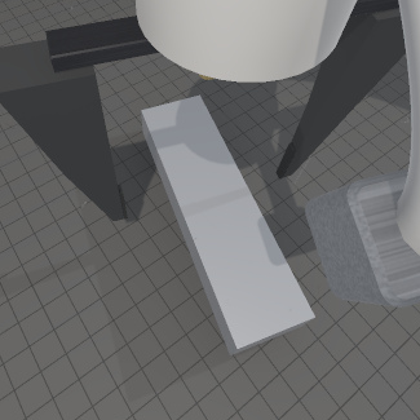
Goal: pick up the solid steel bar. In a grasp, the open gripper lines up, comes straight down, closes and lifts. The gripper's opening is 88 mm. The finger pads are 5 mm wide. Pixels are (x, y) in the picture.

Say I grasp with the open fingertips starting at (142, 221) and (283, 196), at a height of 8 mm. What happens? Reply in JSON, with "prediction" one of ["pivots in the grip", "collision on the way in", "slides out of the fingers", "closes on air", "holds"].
{"prediction": "holds"}
